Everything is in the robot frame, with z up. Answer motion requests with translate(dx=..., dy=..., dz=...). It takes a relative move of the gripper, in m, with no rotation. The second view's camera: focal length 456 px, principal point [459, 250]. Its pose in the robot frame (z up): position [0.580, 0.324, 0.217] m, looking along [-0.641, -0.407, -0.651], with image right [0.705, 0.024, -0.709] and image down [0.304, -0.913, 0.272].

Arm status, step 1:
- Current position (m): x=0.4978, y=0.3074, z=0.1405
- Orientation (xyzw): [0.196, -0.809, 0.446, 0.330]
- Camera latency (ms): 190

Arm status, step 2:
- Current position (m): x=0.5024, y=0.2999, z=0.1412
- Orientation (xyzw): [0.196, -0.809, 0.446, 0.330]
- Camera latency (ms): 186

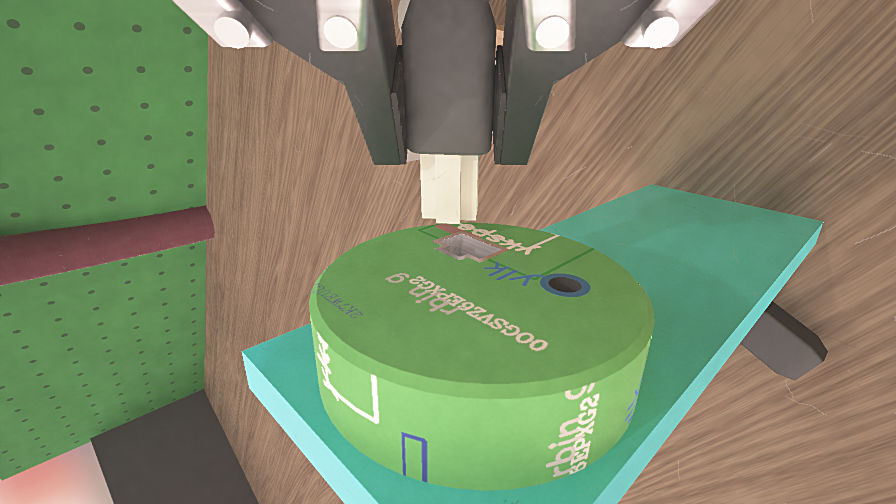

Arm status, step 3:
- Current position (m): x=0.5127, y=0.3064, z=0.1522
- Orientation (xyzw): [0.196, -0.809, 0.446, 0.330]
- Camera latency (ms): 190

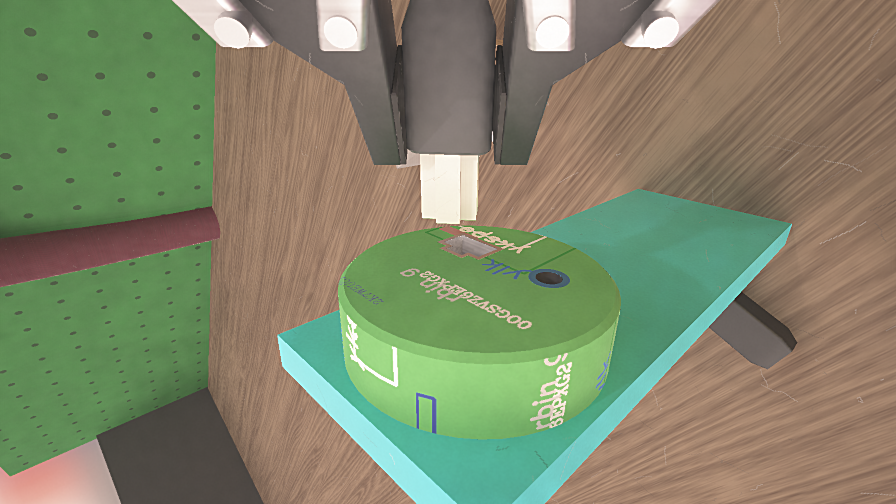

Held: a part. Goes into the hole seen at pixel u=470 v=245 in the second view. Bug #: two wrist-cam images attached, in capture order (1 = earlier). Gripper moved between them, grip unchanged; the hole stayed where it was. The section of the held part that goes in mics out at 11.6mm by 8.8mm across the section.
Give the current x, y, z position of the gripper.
x=0.5127, y=0.3064, z=0.1522

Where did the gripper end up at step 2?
x=0.5024, y=0.2999, z=0.1412

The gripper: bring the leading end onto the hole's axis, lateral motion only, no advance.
translate(dx=-0.0024, dy=0.0000, dz=-0.0093)

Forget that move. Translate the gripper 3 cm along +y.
translate(dx=0.0000, dy=0.0300, dz=0.0000)
